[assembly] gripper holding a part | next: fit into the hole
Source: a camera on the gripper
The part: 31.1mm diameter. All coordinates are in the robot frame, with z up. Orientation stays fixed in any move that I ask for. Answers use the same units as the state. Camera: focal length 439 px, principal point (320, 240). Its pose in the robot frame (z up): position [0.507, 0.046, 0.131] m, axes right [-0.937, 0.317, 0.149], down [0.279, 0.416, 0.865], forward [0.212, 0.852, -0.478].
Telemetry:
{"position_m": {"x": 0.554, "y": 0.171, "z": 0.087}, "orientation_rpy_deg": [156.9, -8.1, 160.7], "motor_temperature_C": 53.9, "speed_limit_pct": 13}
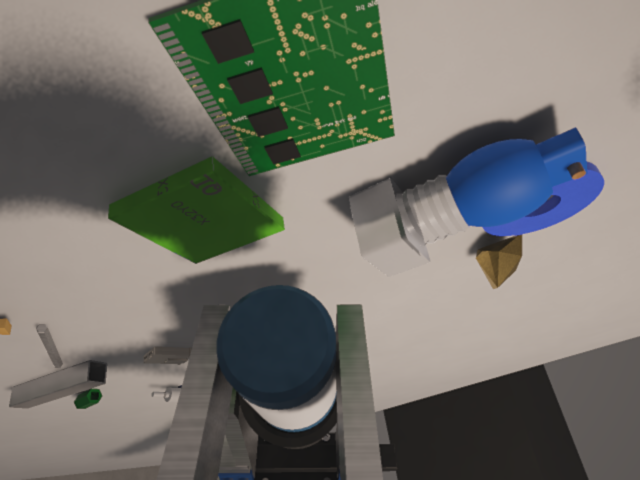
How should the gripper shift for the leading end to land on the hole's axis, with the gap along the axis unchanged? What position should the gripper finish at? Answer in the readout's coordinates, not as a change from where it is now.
{"x": 0.555, "y": 0.170, "z": 0.085}
